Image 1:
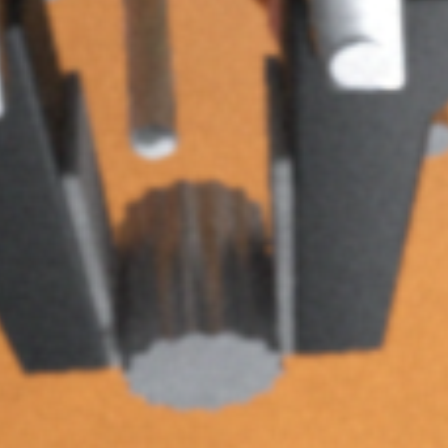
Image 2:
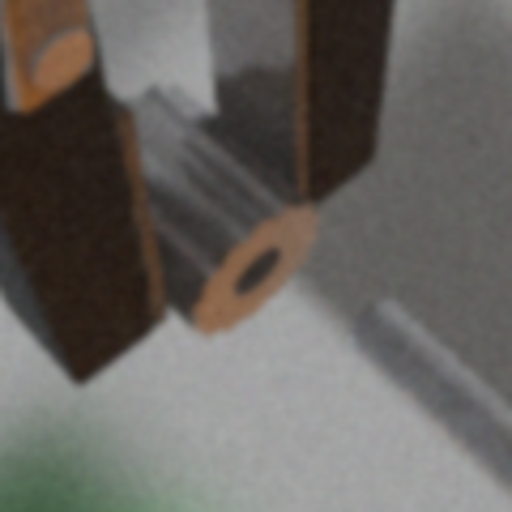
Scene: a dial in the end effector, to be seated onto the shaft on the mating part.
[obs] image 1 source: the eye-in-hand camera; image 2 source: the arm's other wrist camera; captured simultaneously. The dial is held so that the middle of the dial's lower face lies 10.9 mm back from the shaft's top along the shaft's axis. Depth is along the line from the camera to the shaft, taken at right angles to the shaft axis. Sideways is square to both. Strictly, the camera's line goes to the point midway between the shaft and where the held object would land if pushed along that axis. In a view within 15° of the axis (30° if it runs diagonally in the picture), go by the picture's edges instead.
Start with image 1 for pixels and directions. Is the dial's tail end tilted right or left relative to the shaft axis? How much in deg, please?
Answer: 0°

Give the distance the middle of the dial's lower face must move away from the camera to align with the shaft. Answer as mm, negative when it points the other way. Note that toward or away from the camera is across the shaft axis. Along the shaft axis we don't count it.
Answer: -0.8

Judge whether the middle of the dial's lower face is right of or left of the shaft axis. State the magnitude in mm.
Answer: Right, 3.5 mm

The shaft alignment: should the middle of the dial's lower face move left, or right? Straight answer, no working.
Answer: Left
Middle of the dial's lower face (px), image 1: (191, 223)
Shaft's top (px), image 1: (154, 145)
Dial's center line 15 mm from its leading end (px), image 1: (200, 340)
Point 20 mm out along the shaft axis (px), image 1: (163, 290)
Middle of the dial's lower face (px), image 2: (258, 271)
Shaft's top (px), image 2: (366, 319)
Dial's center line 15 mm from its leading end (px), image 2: (155, 174)
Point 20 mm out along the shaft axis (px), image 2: (220, 185)
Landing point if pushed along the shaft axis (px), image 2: (339, 347)
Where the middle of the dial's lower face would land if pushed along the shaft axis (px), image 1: (185, 147)
